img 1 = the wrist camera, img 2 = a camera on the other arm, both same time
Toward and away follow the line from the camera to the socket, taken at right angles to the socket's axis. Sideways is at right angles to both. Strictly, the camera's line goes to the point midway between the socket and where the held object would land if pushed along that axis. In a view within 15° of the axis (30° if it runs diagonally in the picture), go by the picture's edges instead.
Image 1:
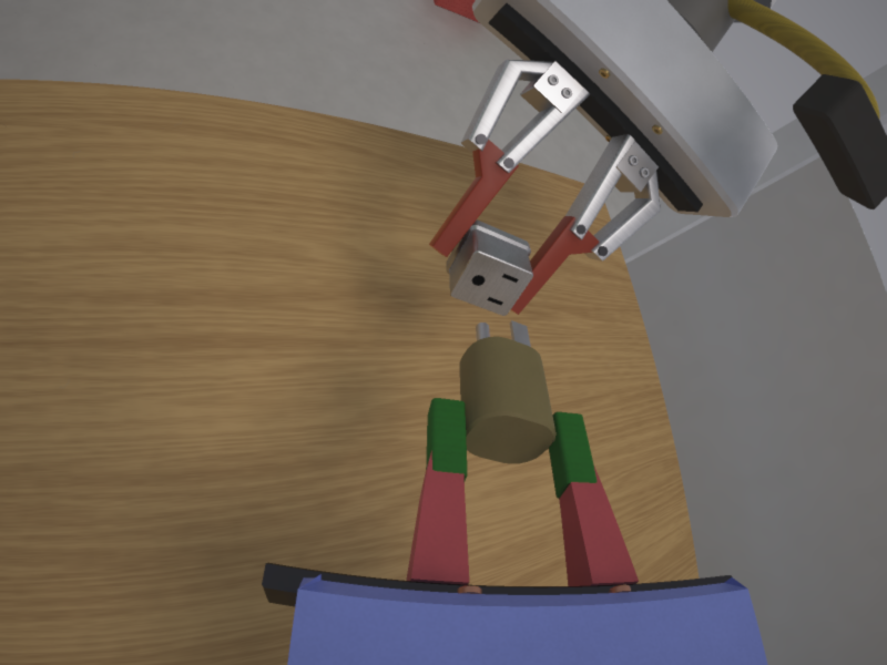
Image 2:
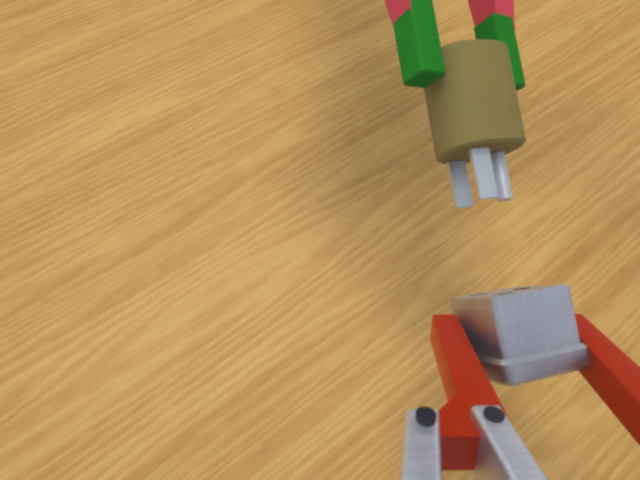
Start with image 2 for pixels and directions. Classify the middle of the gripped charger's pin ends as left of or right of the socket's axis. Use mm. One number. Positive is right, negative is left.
0

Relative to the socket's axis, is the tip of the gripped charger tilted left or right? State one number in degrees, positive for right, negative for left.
0

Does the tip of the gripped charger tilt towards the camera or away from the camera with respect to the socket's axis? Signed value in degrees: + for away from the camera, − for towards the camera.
0
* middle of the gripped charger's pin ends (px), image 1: (496, 331)
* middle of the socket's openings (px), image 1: (491, 285)
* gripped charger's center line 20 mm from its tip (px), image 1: (501, 372)
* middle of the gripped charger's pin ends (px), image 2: (489, 202)
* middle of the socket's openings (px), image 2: (505, 291)
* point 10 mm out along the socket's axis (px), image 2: (499, 259)
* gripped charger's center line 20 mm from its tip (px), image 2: (478, 141)
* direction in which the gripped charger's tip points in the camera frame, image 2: [0.15, 0.98, -0.10]
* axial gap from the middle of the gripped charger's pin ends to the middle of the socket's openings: 28 mm
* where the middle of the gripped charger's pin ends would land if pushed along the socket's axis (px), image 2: (506, 291)
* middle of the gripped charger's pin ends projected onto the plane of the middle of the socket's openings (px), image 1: (491, 285)

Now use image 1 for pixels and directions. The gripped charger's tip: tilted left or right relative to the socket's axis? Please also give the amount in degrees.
0 degrees
